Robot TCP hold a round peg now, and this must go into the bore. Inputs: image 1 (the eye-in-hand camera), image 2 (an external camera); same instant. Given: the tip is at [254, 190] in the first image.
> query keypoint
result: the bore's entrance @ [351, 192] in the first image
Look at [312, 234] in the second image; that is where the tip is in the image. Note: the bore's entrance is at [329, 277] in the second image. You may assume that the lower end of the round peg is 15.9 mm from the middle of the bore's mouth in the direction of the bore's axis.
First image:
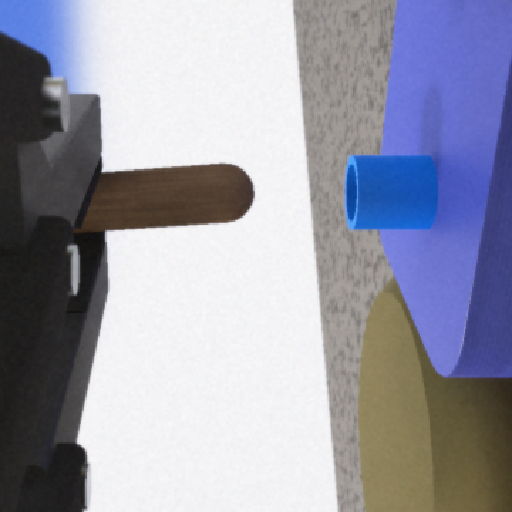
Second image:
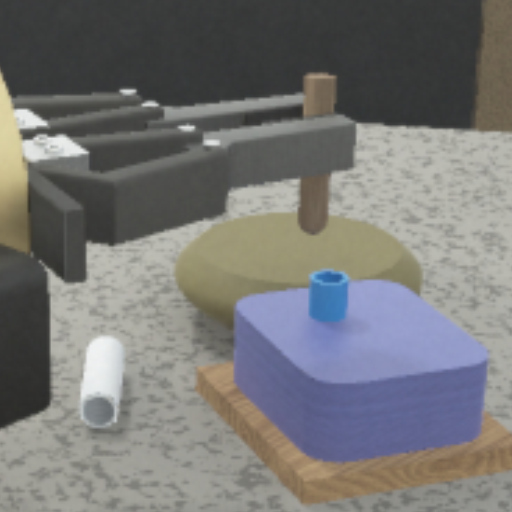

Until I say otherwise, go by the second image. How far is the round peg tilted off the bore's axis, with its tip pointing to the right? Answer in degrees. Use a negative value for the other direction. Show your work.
Tip at [312, 234]
30 mm back along its center line: [317, 130]
If it were straight, that would be at [317, 133]
The difference has a component of 0.4 px to the right
At about 3.49 px/mm, that's 0.4 / 3.49 = 0.1 mm
Its tail end leans asin(0.1 / 30) = 0° that way
So: 0
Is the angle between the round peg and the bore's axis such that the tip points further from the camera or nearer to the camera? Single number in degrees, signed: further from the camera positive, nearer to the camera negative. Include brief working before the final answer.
If it were straight, the round peg would be seen about 71° from end-on
It's seen about 77° from end-on
Its tail end leans 77 - 71 = 6° further from the camera, so its tip points nearer to the camera
So: -6
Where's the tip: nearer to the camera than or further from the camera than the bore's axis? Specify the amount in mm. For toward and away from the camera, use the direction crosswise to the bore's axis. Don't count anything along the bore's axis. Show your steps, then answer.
The second image: tip at [312, 234], bore at [329, 277]
The first image: tip at [254, 190], bore at [351, 192]
Let g be the gap along the axis, d the offset away from the second image's camera, and s the offset to the right in the second image
s ≈ -5.8 mm
In the second image it looks 12.3 mm out along the axis: 0.94 g + 0.35 d = 12.3
In the first image it looks -0.3 mm across the axis (down is positive): 0.64 d - 0.77 s = -0.3
Solving: g = 15.9 mm, d = -7.4 mm
So: 7.4 mm nearer
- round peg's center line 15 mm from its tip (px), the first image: [152, 198]
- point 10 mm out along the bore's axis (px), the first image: [287, 192]
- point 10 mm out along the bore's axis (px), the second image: [331, 245]
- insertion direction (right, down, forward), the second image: [-0.01, 0.87, 0.50]
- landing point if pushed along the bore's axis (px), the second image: [309, 285]
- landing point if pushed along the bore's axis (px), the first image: [363, 190]
